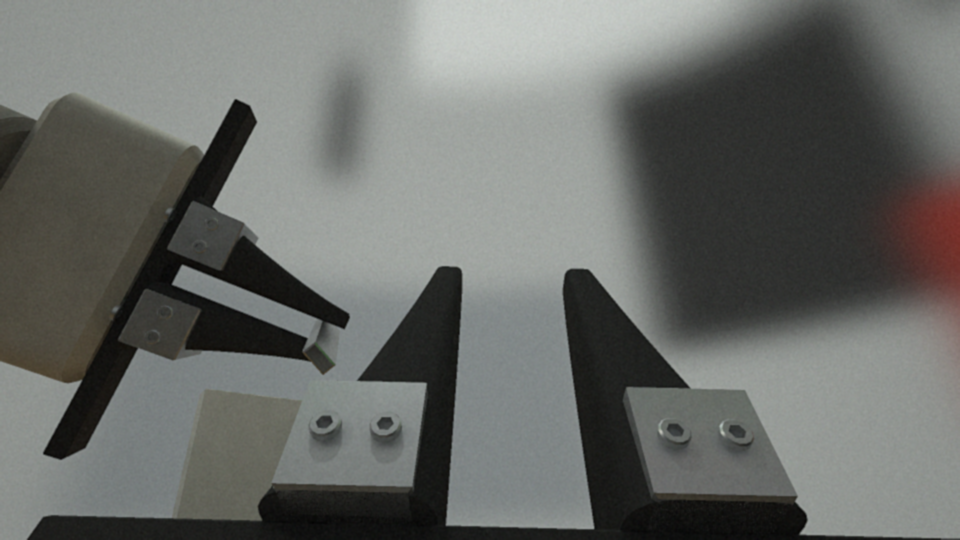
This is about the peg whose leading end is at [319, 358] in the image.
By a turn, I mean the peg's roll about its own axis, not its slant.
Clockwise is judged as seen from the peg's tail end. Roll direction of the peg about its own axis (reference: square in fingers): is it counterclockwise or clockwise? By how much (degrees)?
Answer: Counterclockwise, 27°

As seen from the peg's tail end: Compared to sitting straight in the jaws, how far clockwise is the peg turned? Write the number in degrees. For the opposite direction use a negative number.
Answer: -27

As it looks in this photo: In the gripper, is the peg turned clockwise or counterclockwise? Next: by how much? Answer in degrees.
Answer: Clockwise, 27°

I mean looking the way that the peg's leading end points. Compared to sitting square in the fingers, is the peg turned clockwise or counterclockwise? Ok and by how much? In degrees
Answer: Counterclockwise, 27°
